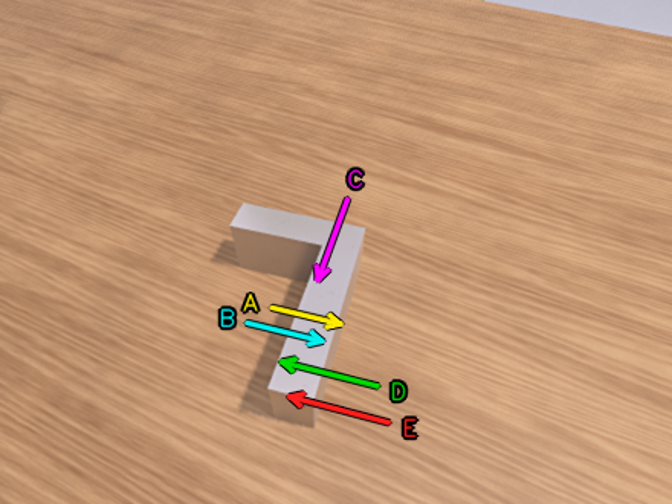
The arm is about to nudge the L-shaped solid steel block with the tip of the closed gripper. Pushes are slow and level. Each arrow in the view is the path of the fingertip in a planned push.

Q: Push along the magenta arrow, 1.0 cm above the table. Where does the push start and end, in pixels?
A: From (347, 199) to (318, 279)

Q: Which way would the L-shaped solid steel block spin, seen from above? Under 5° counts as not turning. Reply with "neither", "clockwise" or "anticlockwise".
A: neither
